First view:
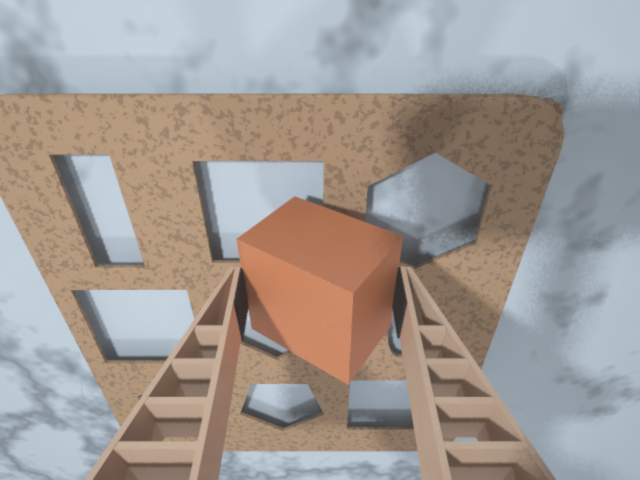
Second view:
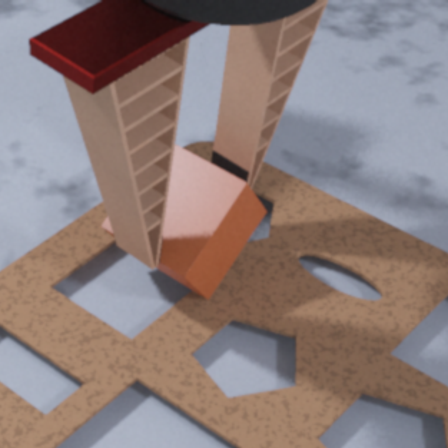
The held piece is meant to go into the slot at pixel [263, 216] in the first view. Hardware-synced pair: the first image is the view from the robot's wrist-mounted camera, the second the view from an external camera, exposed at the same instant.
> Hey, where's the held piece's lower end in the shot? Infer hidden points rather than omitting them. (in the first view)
(343, 262)
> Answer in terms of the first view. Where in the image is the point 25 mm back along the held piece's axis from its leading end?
(300, 307)
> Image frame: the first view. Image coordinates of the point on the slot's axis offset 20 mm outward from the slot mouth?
(256, 250)
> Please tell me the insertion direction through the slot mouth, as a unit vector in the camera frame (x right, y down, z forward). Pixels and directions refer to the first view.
[0.00, -0.60, 0.80]
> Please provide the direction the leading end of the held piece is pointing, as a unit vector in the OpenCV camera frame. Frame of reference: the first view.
[0.57, -0.52, 0.64]
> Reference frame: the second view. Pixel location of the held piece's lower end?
(196, 231)
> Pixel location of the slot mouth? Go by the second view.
(127, 282)
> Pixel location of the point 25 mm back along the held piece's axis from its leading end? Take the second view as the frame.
(175, 208)
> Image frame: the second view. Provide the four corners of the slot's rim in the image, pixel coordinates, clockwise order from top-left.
(49, 286), (124, 232), (205, 279), (131, 339)
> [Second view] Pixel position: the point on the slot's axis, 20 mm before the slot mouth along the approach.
(126, 243)
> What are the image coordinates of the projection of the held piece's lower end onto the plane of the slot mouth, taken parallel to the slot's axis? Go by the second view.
(195, 257)
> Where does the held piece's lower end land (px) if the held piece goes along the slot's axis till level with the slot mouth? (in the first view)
(342, 239)
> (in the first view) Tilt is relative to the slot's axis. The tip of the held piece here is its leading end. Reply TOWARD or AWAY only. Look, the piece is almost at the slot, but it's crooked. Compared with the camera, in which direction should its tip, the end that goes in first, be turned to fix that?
AWAY
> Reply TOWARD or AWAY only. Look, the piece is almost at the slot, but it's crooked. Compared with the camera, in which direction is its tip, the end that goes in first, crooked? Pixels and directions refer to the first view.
TOWARD
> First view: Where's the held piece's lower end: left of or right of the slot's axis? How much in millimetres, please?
right, 29 mm
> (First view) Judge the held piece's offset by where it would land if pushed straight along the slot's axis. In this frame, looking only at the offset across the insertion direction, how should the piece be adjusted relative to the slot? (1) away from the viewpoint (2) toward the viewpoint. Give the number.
2
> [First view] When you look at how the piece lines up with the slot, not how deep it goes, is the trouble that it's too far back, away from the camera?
Yes
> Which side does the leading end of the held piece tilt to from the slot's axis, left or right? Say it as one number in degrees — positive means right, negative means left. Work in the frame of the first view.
+34
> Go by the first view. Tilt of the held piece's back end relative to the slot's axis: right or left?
left
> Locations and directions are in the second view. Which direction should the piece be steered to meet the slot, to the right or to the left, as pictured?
It should be steered to the left.
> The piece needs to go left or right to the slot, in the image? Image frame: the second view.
Left
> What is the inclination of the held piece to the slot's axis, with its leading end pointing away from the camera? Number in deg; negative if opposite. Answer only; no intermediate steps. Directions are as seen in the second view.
+29
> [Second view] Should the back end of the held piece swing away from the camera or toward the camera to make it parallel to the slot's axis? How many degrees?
away, 29°
